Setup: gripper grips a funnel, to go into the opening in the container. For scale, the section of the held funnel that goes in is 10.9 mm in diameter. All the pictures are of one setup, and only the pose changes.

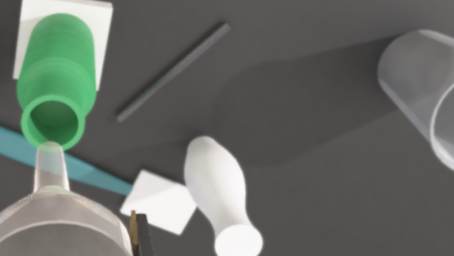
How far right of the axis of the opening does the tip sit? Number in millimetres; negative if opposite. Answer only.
0.1
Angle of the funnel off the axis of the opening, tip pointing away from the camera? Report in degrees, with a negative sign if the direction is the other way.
-4
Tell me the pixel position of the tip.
(49, 152)
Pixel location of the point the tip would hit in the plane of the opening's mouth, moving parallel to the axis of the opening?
(53, 118)
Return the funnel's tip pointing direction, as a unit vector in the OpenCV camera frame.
[-0.09, -0.42, 0.90]
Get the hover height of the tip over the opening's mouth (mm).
26.6 mm

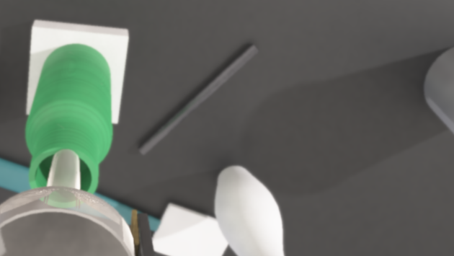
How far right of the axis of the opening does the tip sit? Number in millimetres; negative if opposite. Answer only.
0.2
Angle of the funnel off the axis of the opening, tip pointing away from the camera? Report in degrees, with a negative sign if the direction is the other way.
1
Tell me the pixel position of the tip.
(66, 160)
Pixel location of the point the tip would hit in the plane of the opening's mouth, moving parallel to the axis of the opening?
(66, 160)
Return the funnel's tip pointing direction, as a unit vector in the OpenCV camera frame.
[0.01, -0.34, 0.94]
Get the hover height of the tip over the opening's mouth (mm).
0.5 mm

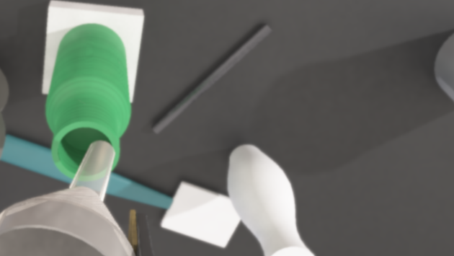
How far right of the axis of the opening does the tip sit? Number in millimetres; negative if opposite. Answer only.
5.6
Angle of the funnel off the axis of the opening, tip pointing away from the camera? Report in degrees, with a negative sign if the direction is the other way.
-6
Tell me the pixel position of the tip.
(101, 151)
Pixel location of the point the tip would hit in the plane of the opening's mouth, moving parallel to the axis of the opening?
(102, 138)
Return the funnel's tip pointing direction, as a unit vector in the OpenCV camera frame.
[0.22, -0.45, 0.87]
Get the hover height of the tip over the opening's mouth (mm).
9.0 mm

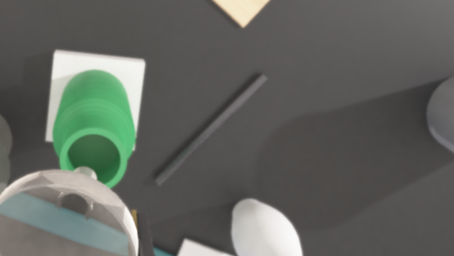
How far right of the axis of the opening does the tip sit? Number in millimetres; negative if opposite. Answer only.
-3.0
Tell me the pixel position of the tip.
(83, 179)
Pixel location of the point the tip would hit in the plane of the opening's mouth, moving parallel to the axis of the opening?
(84, 169)
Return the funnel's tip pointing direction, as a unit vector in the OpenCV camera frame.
[0.11, -0.16, 0.98]
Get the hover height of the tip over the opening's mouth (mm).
10.0 mm

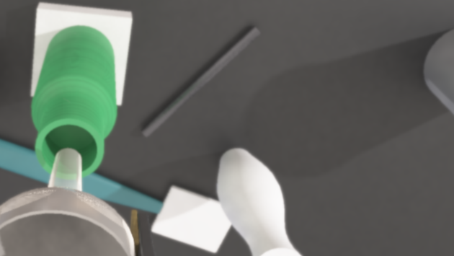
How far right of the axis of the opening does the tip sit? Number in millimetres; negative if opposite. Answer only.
0.0
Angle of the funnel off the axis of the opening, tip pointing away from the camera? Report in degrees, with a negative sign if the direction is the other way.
0
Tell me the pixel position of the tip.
(68, 159)
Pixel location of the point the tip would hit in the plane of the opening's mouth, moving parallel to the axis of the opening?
(69, 149)
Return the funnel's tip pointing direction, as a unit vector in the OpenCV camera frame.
[0.02, -0.35, 0.94]
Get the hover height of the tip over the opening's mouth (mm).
7.2 mm

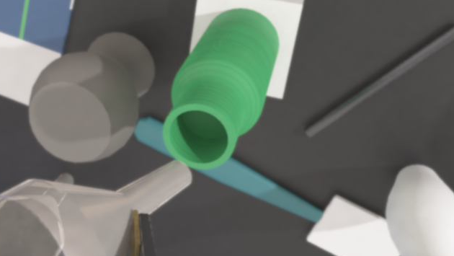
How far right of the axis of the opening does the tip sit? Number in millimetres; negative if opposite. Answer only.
-0.3
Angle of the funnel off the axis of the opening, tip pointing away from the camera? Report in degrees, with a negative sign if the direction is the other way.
-11
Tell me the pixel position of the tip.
(180, 173)
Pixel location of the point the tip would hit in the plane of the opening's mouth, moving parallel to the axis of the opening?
(188, 155)
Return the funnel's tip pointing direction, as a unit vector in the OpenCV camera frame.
[0.73, -0.30, 0.61]
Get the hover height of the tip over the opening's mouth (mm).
11.4 mm

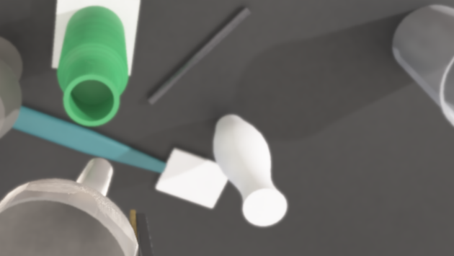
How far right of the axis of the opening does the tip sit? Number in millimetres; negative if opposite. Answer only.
4.0
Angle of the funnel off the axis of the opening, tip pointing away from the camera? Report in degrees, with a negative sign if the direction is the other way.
5
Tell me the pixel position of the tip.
(99, 169)
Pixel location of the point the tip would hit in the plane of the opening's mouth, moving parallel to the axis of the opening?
(100, 101)
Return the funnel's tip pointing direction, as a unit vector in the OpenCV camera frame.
[0.20, -0.26, 0.94]
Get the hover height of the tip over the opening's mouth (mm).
57.7 mm

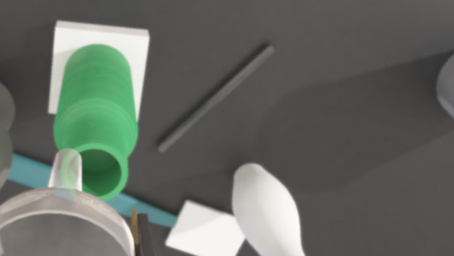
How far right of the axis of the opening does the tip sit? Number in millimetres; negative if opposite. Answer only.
-9.2
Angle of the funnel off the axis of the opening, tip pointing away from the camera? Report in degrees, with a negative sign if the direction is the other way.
0
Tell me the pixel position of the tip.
(68, 159)
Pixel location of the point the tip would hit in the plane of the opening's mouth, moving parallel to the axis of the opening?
(69, 148)
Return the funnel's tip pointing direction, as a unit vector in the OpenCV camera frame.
[0.02, -0.35, 0.94]
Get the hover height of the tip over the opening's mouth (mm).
7.8 mm
